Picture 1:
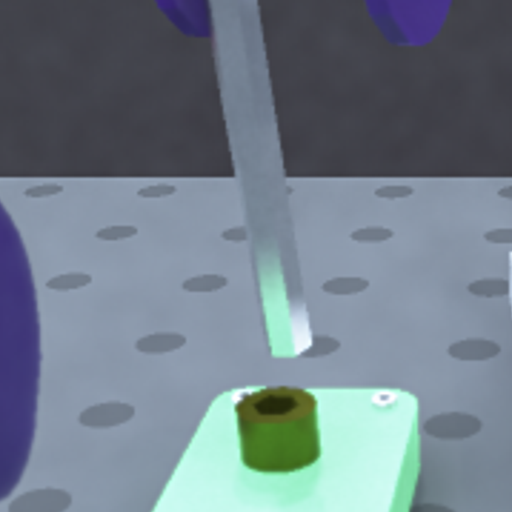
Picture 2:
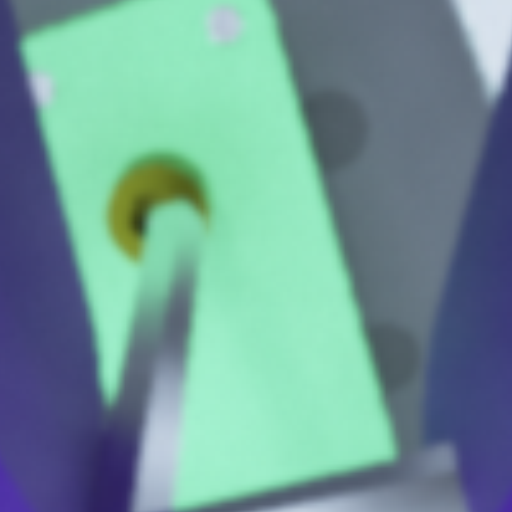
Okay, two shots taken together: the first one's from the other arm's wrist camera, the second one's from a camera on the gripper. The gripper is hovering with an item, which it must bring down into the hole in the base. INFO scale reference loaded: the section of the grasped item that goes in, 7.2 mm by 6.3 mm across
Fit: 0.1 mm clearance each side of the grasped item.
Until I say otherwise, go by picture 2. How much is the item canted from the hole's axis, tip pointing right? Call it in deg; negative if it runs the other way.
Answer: 0

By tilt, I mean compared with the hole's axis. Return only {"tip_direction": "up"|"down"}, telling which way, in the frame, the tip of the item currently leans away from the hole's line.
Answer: {"tip_direction": "up"}

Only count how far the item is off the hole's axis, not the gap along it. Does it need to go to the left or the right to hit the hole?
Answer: left

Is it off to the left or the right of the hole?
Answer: right
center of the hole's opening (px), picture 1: (276, 404)
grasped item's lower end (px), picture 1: (289, 347)
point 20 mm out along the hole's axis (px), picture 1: (263, 284)
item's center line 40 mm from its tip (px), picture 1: (245, 92)
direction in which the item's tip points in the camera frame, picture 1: [0.10, 0.82, 0.57]
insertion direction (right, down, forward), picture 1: [0.05, 0.87, 0.49]
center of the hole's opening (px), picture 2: (157, 218)
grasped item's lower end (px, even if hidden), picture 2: (176, 229)
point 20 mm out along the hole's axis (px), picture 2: (145, 261)
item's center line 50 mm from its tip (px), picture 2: (142, 435)
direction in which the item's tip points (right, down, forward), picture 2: [0.04, -0.56, 0.83]
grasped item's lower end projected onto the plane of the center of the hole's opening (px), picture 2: (180, 210)
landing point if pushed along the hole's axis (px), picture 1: (294, 404)
